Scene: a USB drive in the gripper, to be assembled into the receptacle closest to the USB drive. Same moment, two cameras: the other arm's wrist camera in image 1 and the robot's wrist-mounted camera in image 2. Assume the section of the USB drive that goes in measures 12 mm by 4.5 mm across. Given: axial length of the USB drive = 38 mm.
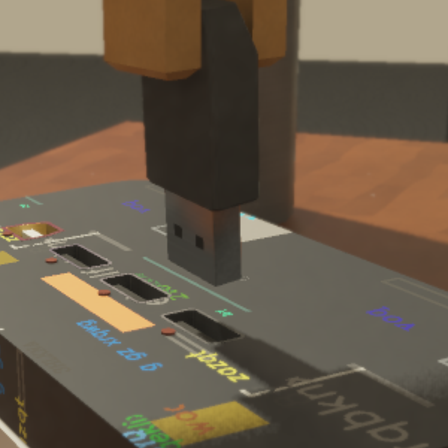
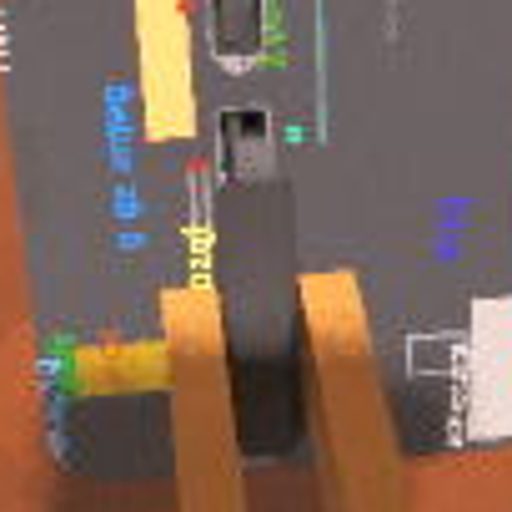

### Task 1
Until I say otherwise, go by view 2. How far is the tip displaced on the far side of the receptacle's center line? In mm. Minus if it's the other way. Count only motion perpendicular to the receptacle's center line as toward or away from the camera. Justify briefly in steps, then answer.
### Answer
View 2: tip at (259, 186), receptacle at (244, 160)
View 1: tip at (203, 269), receptacle at (201, 326)
Let g be the gap along the axis, d the offset away from view 2's camera, and s the offset to the right in view 2
s ≈ 1.1 mm
In view 2 it looks 3.0 mm out along the axis: 0.47 g + 0.88 d - 0.01 s = 3.0
In view 1 it looks 8.0 mm out along the axis: 0.93 g - 0.28 d + 0.23 s = 8.0
Solving: g = 8.1 mm, d = -0.9 mm
Answer: -0.9
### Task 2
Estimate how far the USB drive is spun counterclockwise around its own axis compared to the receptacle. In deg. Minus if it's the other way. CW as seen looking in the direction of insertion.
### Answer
+2
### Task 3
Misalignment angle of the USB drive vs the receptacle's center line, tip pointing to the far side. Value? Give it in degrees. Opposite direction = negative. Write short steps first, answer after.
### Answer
Tip at (259, 186)
30 mm back along its center line: (263, 356)
If it were straight, that would be at (288, 338)
The difference has a component of 14.2 px to the far side
At about 8.81 px/mm, that's 14.2 / 8.81 = 1.6 mm
Its tail end leans asin(1.6 / 30) = 3° that way, so its tip points to the near side
Answer: -3
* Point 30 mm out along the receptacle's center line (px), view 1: (202, 118)
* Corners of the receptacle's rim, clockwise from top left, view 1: (162, 315), (193, 309), (243, 336), (210, 344)
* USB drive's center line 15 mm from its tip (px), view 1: (200, 169)
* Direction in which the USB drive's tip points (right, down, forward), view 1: [0.13, 0.90, 0.42]
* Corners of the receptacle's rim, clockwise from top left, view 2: (218, 111), (265, 107), (270, 208), (224, 211)
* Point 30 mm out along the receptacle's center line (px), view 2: (270, 301)
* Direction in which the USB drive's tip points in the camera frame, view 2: [0.03, -0.68, 0.73]
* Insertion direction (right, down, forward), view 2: [-0.05, -0.63, 0.77]
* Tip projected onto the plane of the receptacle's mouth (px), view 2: (252, 152)
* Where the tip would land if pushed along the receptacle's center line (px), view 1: (203, 322)
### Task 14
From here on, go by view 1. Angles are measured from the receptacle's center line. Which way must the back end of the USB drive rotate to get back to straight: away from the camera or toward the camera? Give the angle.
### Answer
Away from the camera, 6°
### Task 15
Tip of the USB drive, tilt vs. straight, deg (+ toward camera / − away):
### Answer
-6°
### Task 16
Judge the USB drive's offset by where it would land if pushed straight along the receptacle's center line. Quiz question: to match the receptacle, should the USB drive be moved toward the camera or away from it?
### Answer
Toward it
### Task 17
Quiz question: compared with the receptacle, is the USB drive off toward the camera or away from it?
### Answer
Away from it
